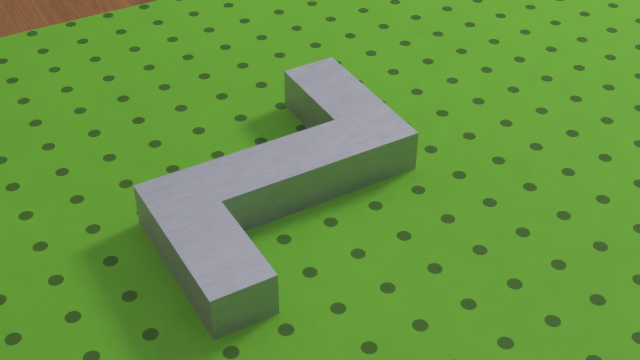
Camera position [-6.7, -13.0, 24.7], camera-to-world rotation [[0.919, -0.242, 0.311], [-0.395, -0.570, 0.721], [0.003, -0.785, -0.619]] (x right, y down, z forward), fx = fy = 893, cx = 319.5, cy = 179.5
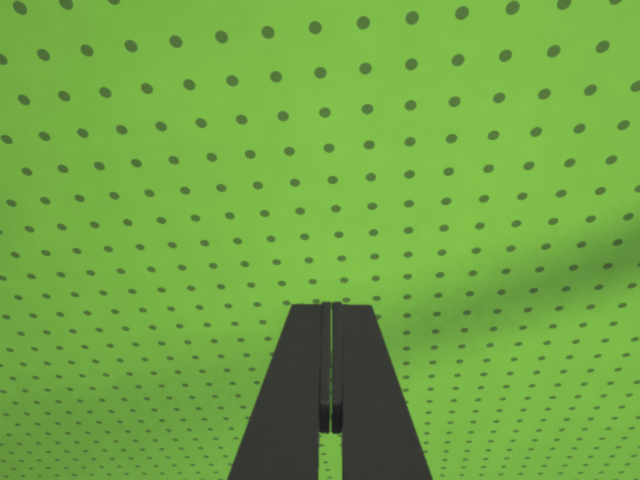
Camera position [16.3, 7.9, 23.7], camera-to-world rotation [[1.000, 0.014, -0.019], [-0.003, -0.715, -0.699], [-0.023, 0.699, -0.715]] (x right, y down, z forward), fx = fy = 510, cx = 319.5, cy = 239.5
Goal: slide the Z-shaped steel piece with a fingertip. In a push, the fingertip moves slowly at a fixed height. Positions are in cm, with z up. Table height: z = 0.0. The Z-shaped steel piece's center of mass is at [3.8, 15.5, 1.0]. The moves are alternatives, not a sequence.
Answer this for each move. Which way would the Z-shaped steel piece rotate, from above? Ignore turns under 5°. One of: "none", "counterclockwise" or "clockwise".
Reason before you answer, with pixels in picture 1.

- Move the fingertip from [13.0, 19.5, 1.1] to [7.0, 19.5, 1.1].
Center of mass: [282, 176]
Path: [424, 85] to [313, 111]
Looking along the push, its line passes 4.1 cm right of the center of mass.
Pushing on the right turns it counterclockwise.
Answer: counterclockwise

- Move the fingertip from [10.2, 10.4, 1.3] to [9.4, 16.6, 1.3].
Center of mass: [282, 176]
Path: [471, 204] to [387, 127]
Looking along the push, its line passes 5.7 cm right of the center of mass.
Pushing on the right turns it counterclockwise.
Answer: counterclockwise
